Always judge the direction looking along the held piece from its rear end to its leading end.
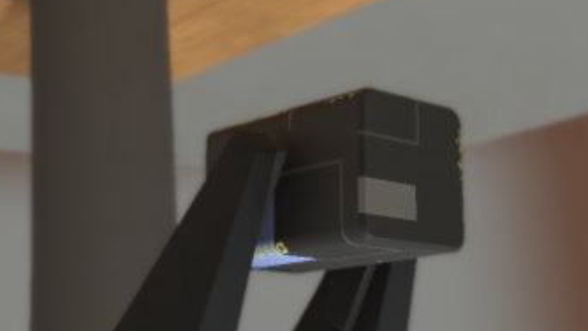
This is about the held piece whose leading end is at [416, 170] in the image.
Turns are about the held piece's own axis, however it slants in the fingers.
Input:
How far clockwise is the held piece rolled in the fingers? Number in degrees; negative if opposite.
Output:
-4
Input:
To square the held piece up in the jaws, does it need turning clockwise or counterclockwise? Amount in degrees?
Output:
Clockwise, 4°
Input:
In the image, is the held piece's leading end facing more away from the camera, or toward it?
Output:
Toward
